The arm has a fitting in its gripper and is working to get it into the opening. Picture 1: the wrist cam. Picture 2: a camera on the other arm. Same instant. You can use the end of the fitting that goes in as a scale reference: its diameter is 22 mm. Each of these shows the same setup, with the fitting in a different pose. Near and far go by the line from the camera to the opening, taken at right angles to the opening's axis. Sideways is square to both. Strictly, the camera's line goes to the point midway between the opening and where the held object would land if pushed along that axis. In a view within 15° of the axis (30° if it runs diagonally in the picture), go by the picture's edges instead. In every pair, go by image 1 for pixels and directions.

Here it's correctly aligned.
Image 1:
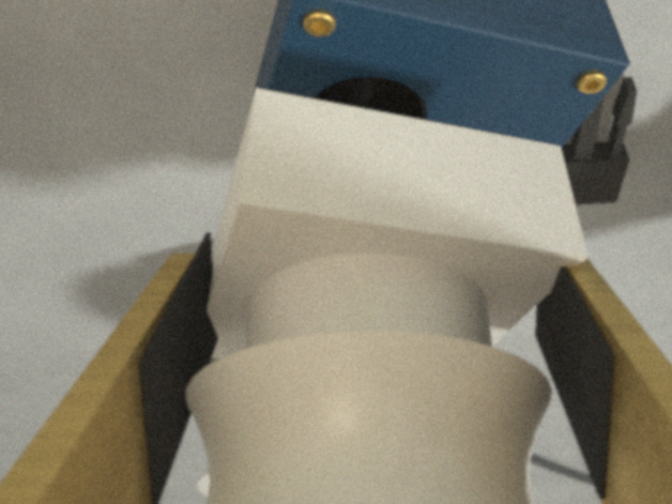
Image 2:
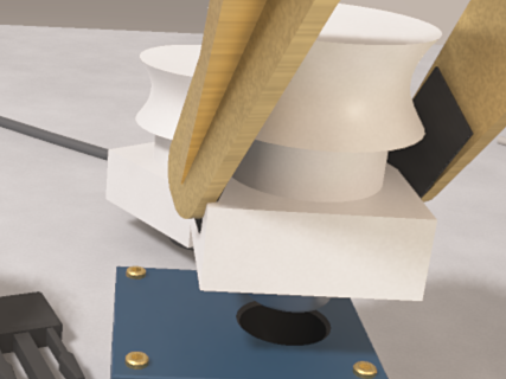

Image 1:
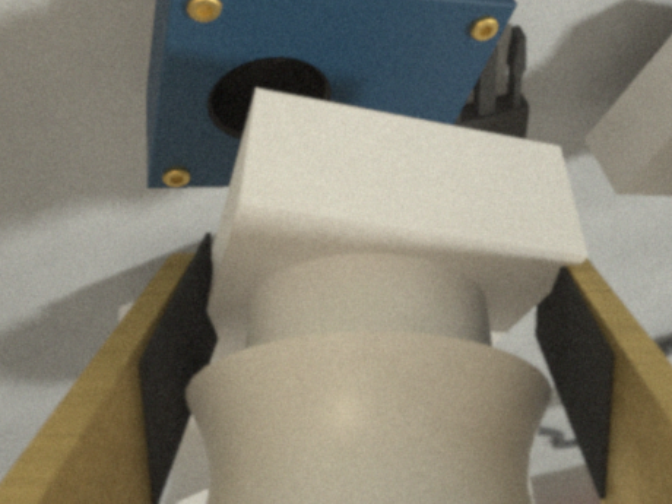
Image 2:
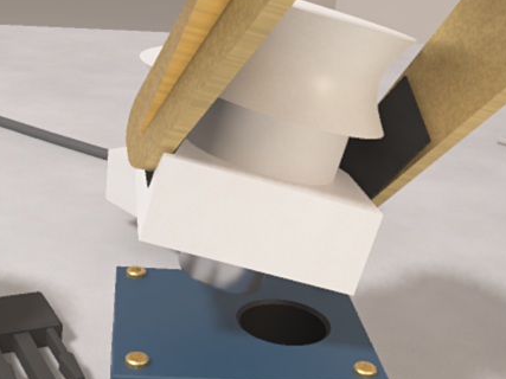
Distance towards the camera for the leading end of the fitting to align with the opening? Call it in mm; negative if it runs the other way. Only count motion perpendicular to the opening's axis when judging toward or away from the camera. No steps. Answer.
7

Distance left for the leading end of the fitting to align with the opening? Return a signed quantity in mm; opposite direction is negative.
16
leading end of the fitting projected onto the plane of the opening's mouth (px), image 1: (354, 105)

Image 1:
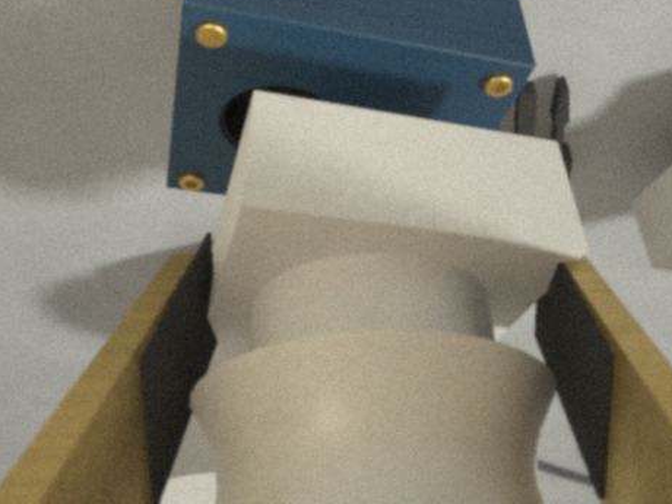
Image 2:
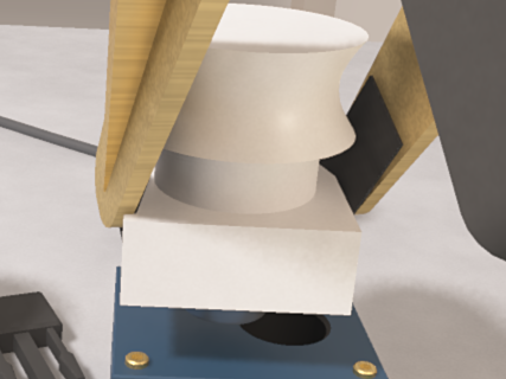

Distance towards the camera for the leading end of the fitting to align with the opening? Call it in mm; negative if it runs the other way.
-2

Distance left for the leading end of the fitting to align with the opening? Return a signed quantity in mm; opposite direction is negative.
17
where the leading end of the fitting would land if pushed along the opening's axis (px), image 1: (364, 123)

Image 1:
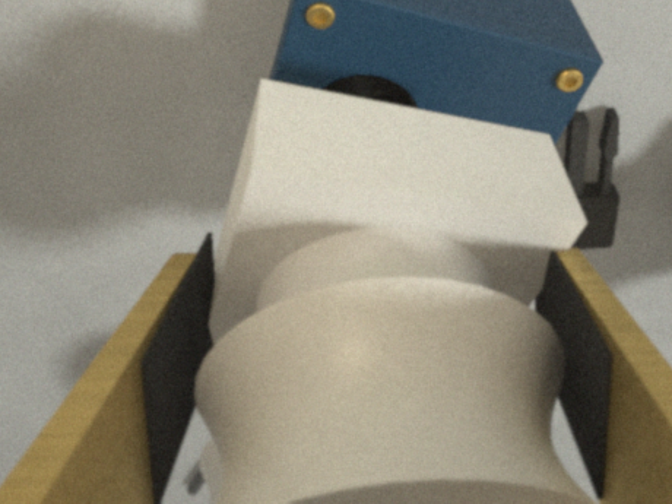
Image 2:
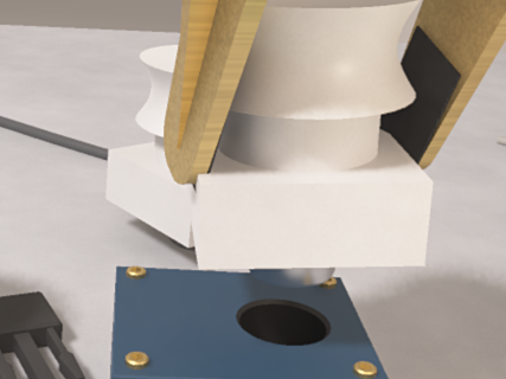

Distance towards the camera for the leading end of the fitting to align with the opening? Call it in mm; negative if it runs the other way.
0

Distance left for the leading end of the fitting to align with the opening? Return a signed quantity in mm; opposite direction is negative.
0
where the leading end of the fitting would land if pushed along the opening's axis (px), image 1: (363, 120)

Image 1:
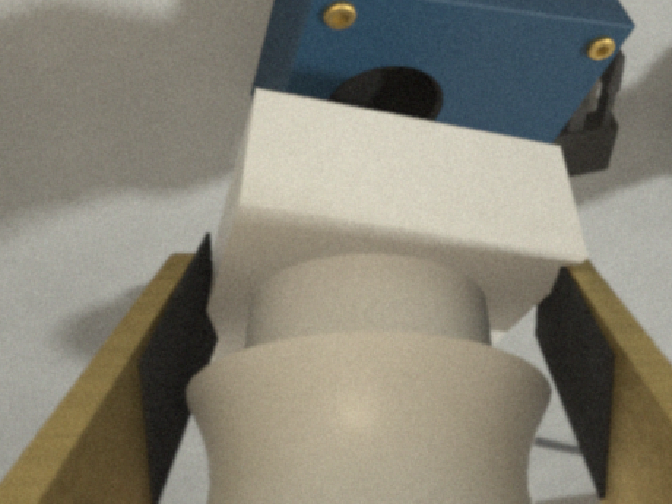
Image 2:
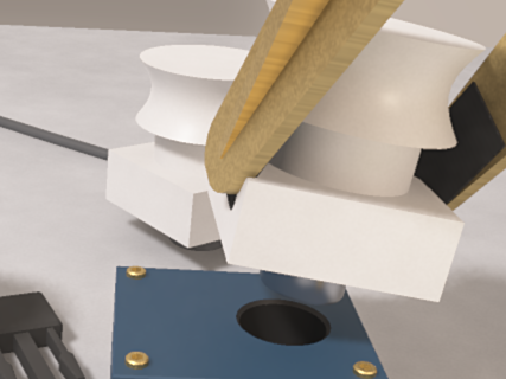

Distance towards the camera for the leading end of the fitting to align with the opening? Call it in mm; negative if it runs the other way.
1

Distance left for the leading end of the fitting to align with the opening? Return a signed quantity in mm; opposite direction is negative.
-5
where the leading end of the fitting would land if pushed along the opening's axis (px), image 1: (361, 118)

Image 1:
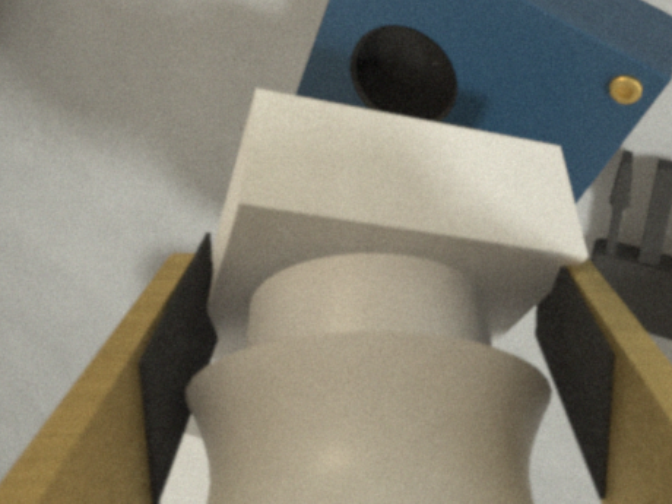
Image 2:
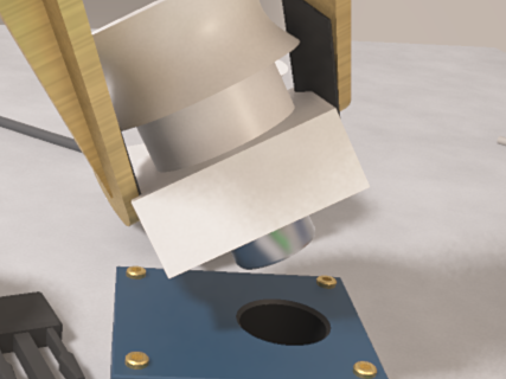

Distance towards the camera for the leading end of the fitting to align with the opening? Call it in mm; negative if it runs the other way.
6
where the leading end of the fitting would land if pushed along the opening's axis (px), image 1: (400, 109)
